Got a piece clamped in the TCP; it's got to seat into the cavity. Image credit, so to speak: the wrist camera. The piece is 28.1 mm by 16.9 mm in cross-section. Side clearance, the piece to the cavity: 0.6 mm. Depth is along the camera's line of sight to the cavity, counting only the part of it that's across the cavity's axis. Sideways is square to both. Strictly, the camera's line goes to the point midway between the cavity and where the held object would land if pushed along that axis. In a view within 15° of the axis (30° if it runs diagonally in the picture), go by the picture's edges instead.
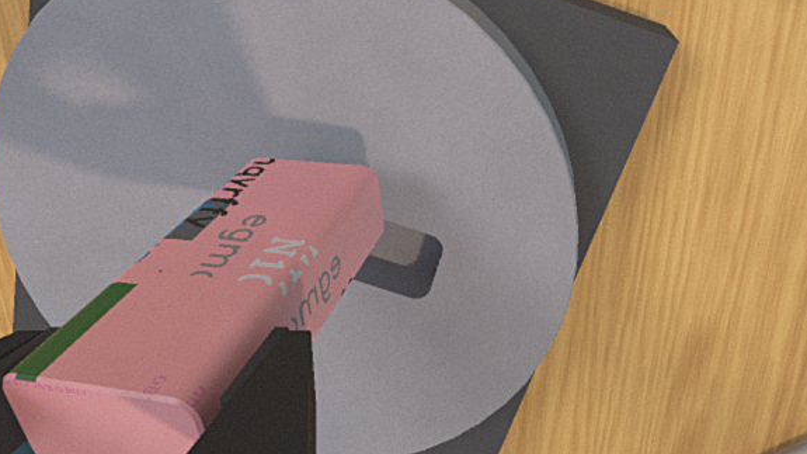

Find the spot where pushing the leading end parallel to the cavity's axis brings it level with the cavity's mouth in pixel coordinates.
(335, 173)

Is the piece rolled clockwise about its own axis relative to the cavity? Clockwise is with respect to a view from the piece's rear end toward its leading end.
no

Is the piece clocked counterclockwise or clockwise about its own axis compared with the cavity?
counterclockwise

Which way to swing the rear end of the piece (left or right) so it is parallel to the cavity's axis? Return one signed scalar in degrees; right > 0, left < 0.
3

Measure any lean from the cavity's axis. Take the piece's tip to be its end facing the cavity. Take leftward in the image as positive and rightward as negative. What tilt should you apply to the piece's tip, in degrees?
3°

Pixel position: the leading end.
(317, 196)

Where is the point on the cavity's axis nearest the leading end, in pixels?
(362, 281)

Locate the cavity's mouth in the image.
(376, 253)

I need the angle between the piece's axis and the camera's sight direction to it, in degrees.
41°

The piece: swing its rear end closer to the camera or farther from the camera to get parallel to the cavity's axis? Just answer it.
closer

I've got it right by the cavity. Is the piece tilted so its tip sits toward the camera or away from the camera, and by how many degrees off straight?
Tip toward the camera, 9°

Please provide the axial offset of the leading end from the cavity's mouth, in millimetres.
12 mm

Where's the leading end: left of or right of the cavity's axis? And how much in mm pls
left, 17 mm

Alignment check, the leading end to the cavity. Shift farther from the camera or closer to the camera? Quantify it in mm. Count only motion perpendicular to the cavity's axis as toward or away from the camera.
farther, 13 mm

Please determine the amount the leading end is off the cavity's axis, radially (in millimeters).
21 mm
